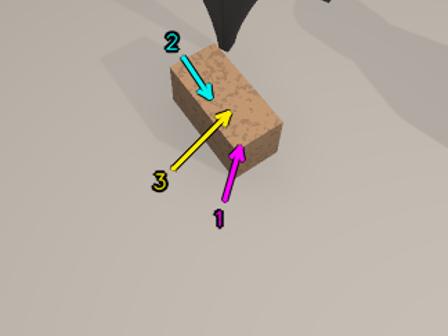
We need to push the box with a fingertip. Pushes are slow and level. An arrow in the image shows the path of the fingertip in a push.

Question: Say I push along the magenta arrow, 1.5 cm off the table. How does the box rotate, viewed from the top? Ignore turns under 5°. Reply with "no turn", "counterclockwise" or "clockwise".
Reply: counterclockwise
